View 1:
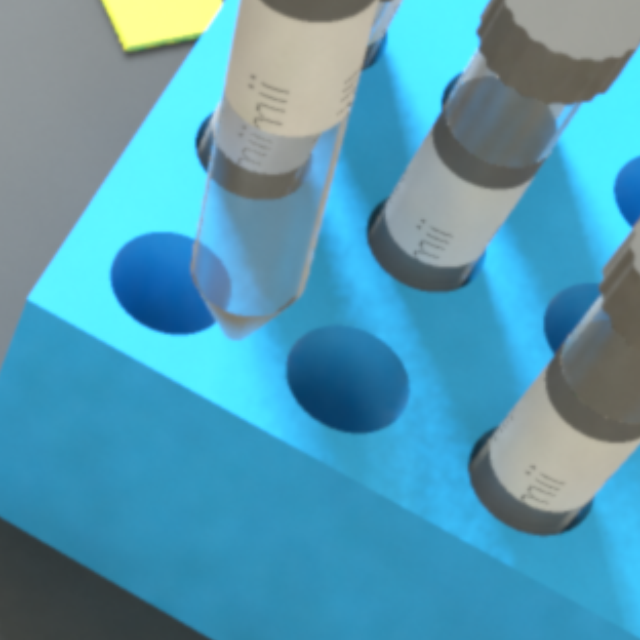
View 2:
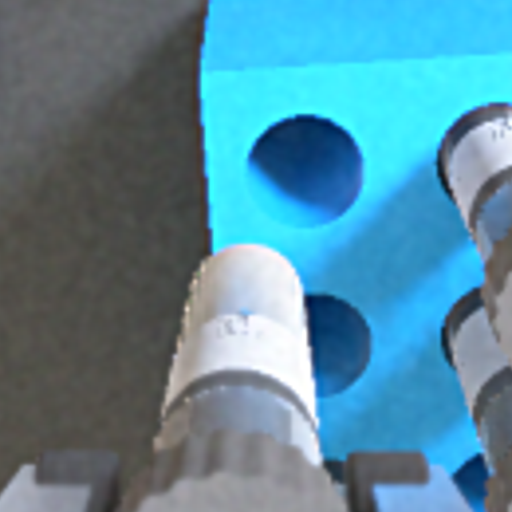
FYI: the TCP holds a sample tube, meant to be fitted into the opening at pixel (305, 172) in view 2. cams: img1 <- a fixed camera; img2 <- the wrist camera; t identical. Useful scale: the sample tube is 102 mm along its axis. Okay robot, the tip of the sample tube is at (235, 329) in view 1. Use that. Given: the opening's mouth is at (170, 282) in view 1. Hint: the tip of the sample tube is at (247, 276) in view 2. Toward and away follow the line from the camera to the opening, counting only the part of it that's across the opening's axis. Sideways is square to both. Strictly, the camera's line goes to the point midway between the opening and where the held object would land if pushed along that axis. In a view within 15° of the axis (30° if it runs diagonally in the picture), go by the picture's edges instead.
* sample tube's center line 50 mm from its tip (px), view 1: (288, 89)
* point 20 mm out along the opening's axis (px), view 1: (206, 206)
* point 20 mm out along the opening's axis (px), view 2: (310, 218)
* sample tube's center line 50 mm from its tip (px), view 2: (241, 381)
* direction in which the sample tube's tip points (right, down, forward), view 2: [0.01, -0.15, 0.99]
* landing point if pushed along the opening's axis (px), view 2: (247, 249)
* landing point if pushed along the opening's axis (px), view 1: (215, 368)
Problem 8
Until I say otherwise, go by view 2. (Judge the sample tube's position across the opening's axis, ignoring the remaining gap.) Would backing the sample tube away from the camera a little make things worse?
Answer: Yes
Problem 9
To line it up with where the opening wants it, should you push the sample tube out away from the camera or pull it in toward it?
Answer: Pull in
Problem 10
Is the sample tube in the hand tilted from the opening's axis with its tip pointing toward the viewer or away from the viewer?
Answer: away
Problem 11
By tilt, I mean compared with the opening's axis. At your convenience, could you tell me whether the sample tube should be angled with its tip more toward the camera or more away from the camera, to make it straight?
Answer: Toward
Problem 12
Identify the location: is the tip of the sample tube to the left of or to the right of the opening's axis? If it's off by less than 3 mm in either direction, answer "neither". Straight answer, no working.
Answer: left
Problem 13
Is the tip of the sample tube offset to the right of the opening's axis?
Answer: no
